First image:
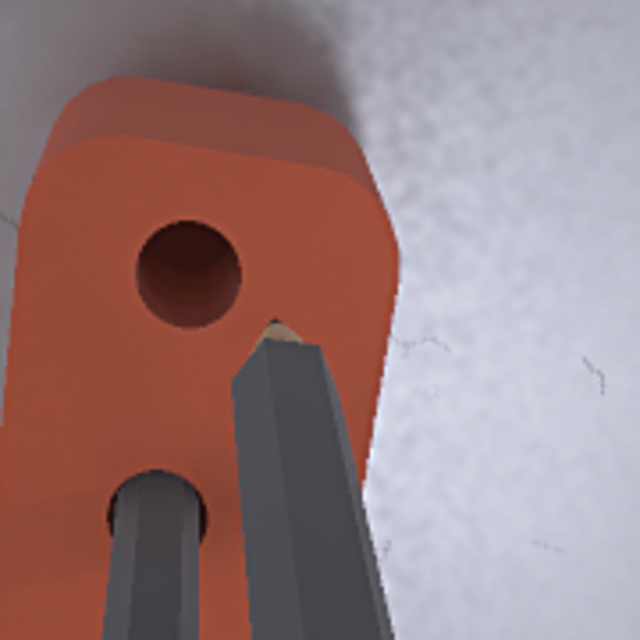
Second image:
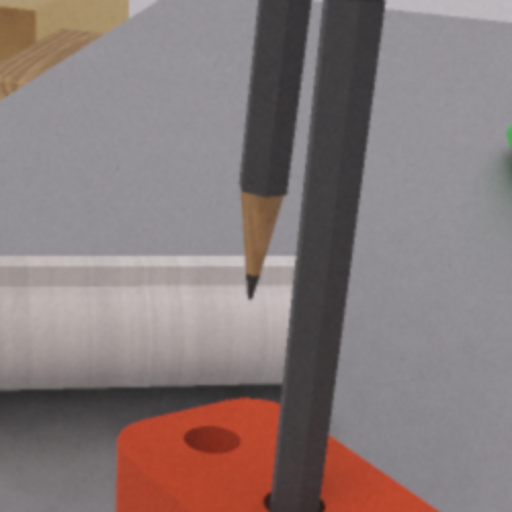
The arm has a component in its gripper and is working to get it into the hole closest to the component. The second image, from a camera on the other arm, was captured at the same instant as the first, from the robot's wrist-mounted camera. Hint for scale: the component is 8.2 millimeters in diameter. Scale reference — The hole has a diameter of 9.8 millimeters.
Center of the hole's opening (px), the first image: (188, 275)
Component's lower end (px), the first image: (275, 323)
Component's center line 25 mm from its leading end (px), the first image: (289, 416)
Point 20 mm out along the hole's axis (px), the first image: (187, 327)
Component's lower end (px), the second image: (250, 298)
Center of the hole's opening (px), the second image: (212, 439)
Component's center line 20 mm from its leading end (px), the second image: (264, 177)
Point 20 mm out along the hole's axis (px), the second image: (220, 329)
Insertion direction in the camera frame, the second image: [-0.08, 0.85, 0.52]
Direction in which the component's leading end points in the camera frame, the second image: [-0.11, 0.84, 0.53]
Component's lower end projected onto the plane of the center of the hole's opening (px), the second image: (239, 425)
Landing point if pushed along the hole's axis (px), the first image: (267, 263)
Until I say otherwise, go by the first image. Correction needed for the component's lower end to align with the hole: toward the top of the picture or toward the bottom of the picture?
Down
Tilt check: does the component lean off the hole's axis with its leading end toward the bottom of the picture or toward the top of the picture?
Up
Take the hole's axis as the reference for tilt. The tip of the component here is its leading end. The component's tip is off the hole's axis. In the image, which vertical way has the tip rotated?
Up
